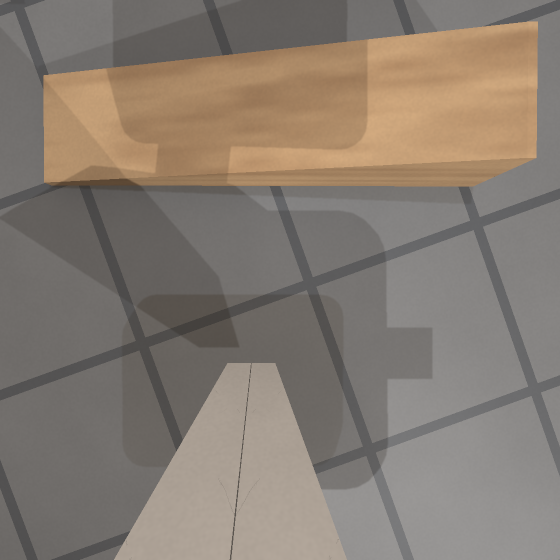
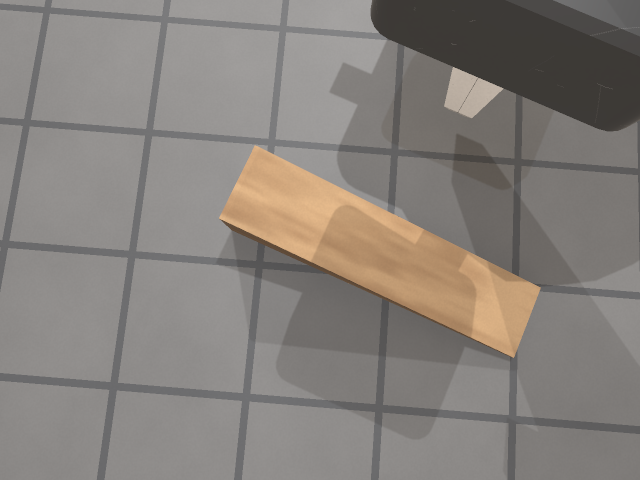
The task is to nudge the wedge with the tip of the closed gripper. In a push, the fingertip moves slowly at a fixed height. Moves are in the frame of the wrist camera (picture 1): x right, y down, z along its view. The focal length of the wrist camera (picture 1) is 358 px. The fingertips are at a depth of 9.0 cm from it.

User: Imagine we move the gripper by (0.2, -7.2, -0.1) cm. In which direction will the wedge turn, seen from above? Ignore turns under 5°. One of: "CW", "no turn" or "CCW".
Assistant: CW
